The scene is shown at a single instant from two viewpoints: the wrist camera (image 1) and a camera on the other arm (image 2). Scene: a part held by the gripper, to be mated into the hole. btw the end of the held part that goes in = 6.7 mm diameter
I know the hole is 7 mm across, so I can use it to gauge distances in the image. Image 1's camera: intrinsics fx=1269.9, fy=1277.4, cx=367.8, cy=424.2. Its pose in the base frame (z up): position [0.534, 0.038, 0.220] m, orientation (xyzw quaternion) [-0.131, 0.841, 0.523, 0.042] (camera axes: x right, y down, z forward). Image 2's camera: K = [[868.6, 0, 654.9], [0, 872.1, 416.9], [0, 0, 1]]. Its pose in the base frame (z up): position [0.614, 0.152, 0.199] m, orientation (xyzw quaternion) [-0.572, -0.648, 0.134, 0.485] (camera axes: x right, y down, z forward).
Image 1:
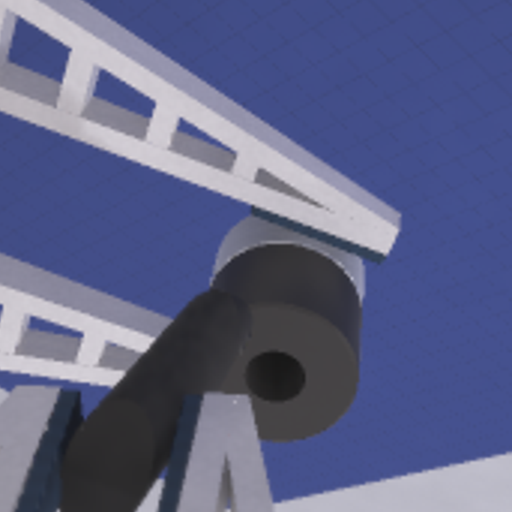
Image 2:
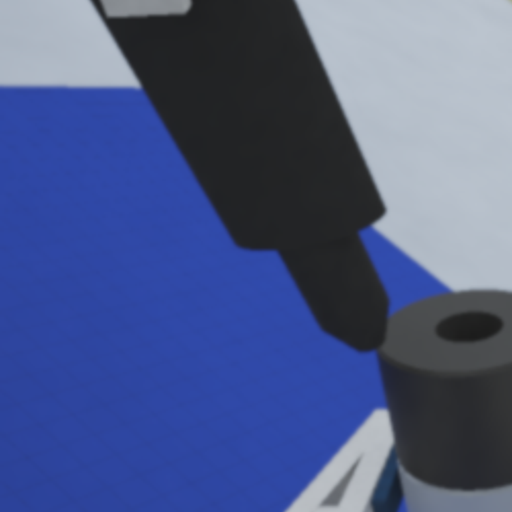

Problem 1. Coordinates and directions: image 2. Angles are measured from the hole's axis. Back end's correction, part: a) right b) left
a
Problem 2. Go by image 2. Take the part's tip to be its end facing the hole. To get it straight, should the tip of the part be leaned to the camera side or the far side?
Lean it 8° to the camera side.
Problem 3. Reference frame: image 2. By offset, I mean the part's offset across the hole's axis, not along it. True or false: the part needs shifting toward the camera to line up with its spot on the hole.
False
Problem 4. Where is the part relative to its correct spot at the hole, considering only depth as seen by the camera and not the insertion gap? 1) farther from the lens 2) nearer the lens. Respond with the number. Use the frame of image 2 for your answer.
2
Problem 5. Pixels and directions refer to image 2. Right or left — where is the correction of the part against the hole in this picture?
Right
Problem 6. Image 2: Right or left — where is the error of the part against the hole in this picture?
Left
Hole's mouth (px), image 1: [275, 377]
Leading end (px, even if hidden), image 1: [230, 311]
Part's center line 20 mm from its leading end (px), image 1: [179, 376]
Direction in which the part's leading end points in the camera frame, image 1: [0.14, -0.39, 0.91]
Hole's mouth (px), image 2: [469, 326]
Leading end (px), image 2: [370, 342]
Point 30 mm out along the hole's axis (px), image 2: [427, 6]
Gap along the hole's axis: 2.2 mm
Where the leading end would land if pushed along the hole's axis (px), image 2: [374, 363]
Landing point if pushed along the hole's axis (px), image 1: [232, 300]
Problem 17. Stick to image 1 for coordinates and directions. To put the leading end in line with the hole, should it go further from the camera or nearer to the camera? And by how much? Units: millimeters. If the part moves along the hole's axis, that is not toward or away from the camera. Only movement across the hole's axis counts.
9.0 mm further
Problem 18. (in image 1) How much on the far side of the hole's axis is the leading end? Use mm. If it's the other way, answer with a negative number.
-9.0
